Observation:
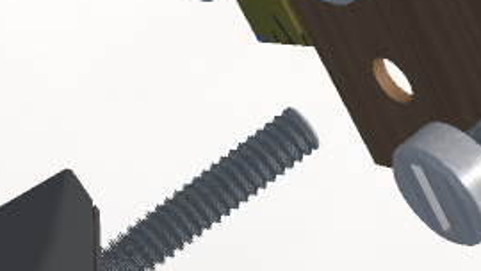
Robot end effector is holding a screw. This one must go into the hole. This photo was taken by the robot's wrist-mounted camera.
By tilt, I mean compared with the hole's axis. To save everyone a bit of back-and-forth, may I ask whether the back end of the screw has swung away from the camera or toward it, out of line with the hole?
Away

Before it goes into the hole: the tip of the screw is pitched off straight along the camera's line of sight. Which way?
Toward the lens

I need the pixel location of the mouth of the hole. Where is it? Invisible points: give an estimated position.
(392, 80)

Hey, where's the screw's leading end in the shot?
(304, 126)

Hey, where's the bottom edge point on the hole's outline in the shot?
(409, 102)

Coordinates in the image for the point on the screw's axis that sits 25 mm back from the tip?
(127, 258)

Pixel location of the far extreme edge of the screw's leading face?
(299, 131)

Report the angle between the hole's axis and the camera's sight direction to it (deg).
64 degrees

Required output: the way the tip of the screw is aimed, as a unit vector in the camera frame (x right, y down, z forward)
[0.79, -0.59, 0.14]

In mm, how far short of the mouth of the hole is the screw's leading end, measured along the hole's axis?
12 mm

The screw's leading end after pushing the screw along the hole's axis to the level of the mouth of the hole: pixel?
(382, 67)

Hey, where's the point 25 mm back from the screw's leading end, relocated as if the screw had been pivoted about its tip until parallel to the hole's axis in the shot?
(131, 259)
